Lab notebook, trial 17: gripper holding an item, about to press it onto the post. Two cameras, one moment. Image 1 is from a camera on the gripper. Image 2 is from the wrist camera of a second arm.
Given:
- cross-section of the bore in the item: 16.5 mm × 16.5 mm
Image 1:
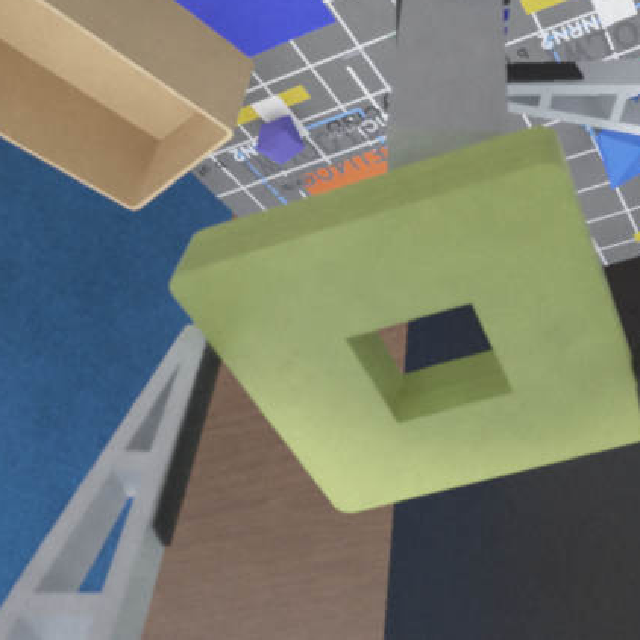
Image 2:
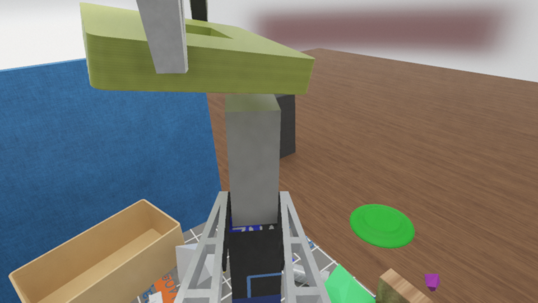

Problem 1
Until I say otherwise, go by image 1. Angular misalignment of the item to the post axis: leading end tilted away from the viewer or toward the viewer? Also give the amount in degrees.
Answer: 10 degrees away
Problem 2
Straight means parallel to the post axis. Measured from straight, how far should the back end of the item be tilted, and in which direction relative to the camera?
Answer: 10°, away from the camera
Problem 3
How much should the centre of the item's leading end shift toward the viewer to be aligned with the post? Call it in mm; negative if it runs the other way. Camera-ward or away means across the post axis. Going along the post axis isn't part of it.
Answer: +16.6
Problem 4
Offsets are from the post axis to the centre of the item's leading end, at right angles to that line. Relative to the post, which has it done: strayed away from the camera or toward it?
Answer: away
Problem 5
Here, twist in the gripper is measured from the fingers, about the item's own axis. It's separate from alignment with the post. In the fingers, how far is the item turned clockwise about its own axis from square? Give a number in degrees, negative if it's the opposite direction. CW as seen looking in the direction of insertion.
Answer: -23
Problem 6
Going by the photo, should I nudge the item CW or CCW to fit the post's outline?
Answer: Nudge it 23° CW.
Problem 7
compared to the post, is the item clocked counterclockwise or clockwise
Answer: counterclockwise
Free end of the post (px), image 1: [445, 175]
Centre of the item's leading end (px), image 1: [435, 319]
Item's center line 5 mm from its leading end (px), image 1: [433, 344]
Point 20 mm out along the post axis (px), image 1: [440, 291]
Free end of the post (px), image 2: [251, 101]
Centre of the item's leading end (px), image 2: [189, 63]
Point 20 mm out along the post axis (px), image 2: [249, 29]
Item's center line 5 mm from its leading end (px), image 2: [190, 44]
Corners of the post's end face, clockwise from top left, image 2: [225, 94], [273, 93], [280, 110], [224, 112]
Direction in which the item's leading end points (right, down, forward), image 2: [-0.19, 0.88, 0.44]
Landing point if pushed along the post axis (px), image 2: [194, 102]
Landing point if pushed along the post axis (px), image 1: [437, 259]
